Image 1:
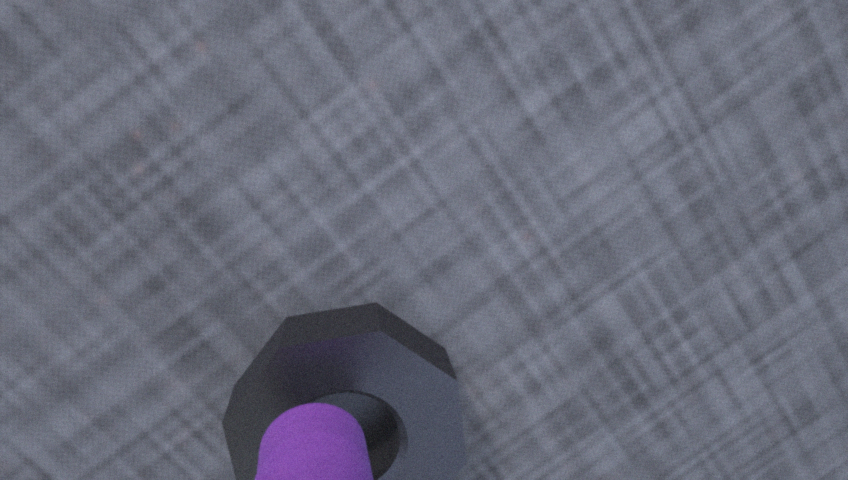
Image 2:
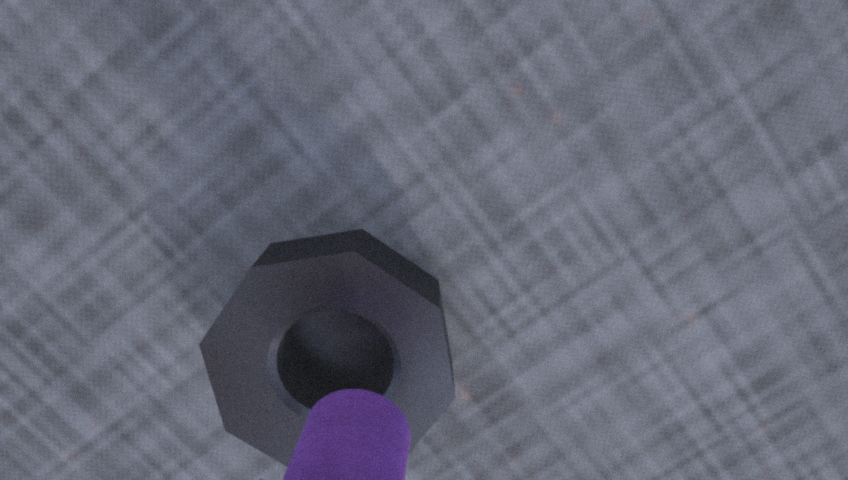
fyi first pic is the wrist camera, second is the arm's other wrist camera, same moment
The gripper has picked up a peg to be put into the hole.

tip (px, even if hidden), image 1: [313, 448]
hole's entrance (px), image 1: [344, 447]
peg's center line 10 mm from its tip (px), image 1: [314, 471]
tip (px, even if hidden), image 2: [359, 429]
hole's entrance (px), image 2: [334, 367]
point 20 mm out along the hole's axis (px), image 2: [321, 410]
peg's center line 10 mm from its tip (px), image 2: [351, 457]
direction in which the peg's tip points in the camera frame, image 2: [0.07, -0.35, 0.93]
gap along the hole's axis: 13.6 mm
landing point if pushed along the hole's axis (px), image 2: [364, 399]
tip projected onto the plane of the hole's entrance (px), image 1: [315, 417]
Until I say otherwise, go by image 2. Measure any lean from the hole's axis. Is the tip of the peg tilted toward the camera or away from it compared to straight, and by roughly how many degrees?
Toward the camera, 5°
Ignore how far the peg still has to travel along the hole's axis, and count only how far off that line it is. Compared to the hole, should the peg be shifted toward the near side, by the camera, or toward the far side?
Toward the near side, 7.4 mm.
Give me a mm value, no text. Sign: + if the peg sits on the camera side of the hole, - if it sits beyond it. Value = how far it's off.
-7.4
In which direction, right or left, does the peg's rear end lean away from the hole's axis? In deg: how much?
3 degrees left
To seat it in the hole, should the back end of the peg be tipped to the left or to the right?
right
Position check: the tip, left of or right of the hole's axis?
right
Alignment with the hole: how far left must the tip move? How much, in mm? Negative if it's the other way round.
9.8
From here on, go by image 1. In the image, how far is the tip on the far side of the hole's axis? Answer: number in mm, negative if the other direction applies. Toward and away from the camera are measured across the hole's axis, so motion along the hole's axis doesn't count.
-9.4
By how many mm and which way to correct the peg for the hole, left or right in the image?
8.0 mm right
